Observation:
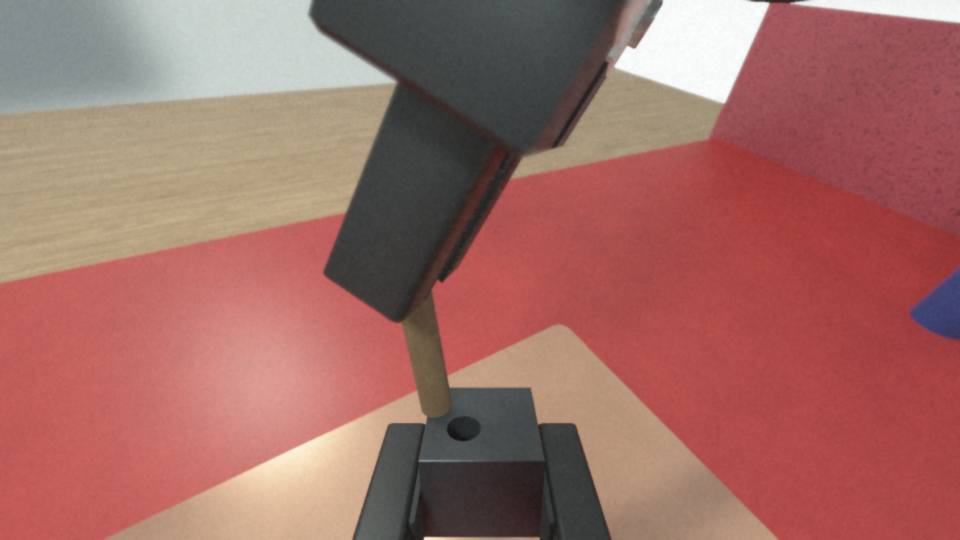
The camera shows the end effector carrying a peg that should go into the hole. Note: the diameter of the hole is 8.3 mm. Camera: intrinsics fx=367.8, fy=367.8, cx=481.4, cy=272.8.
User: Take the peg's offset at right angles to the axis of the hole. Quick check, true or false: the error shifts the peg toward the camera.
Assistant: False
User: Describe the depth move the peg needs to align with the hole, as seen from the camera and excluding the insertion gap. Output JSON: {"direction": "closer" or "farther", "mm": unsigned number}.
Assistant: {"direction": "closer", "mm": 7.4}
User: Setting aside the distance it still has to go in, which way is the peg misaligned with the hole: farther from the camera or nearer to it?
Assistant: Farther
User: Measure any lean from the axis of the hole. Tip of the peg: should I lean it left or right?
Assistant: Left.
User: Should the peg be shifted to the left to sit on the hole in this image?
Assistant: No
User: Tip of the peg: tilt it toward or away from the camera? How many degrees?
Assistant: Toward, 5°
